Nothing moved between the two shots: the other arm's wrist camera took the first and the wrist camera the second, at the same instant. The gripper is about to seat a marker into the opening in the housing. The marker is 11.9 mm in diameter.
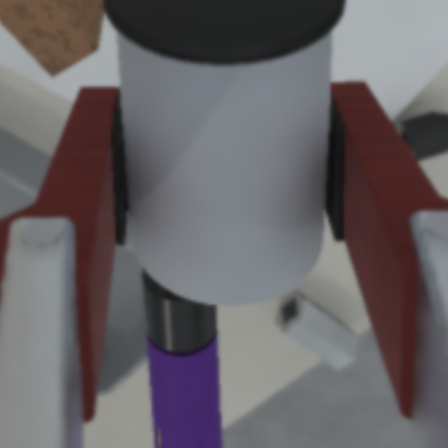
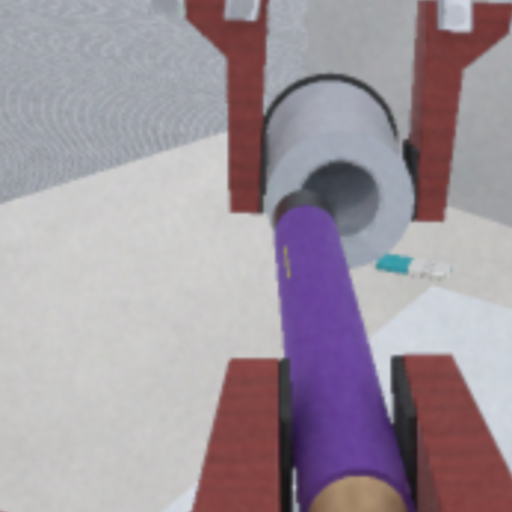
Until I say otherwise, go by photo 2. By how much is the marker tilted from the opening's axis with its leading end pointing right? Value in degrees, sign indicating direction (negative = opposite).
-2
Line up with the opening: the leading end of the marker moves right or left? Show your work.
Leading end at (302, 218), opening at (340, 201)
Gap along the axis ≈ 8.8 mm
Pushed straight in, it lands at (301, 202)
Its miss has a component of 38.3 px left
Scale that way ≈ 4.98 px/mm
Offset = 38.3 / 4.98 = 7.7 mm
Final answer: Right
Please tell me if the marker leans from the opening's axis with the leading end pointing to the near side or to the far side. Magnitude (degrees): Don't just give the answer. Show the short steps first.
If it were straight, the marker would be seen about 21° from end-on
It's seen about 17° from end-on
Its tail end leans 21 - 17 = 4° to the near side, so its leading end points to the far side
Final answer: Far side, 4 degrees
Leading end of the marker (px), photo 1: (178, 267)
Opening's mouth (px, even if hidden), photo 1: (226, 226)
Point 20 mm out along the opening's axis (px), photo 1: (227, 320)
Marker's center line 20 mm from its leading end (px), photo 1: (183, 364)
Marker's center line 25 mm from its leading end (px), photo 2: (310, 260)
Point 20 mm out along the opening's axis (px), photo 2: (347, 239)
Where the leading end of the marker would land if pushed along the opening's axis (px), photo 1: (176, 225)
